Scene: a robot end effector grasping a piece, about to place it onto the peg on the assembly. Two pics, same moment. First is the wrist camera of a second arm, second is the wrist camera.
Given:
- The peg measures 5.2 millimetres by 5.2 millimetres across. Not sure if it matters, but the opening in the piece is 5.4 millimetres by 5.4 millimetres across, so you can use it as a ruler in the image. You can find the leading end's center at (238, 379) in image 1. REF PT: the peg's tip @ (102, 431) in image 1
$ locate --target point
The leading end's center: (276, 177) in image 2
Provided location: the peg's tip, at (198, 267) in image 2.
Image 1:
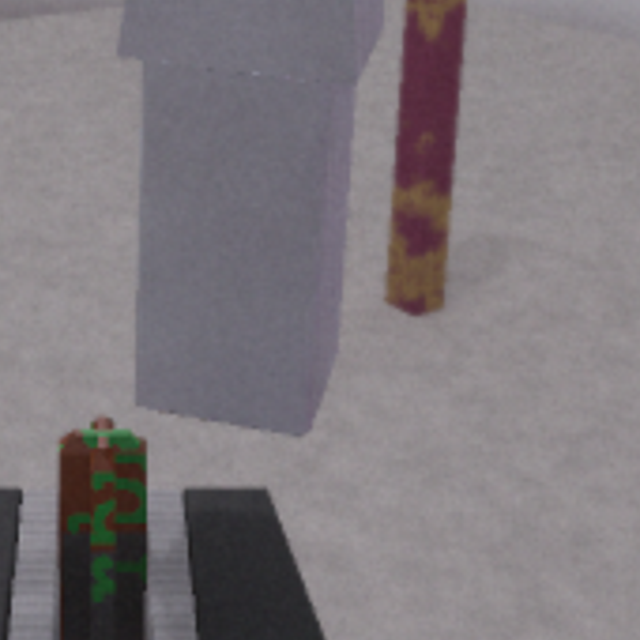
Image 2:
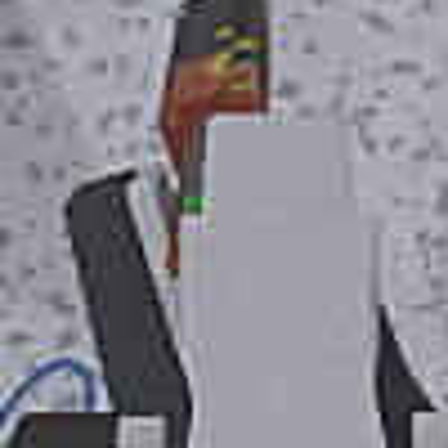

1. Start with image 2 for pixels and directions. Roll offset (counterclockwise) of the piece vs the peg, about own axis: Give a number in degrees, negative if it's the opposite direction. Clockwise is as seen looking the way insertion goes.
-17.3
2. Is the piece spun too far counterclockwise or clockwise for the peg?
Clockwise
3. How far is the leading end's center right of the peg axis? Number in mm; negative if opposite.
5.8
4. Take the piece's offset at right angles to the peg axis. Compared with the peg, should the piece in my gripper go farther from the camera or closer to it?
It should go farther from the camera.
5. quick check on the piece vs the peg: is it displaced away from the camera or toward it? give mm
toward the camera, 8.1 mm
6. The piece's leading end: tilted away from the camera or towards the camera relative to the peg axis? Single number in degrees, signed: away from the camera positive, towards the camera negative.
0.3
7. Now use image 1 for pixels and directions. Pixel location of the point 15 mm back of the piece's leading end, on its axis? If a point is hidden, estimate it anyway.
(249, 156)
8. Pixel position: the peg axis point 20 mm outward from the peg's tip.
(102, 117)
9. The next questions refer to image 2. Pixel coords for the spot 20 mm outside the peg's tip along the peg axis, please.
(186, 375)
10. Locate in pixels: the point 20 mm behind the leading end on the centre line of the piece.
(279, 273)
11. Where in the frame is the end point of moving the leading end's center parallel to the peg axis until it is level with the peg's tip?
(276, 176)
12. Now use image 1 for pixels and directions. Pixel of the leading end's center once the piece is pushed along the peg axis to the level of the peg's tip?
(238, 382)
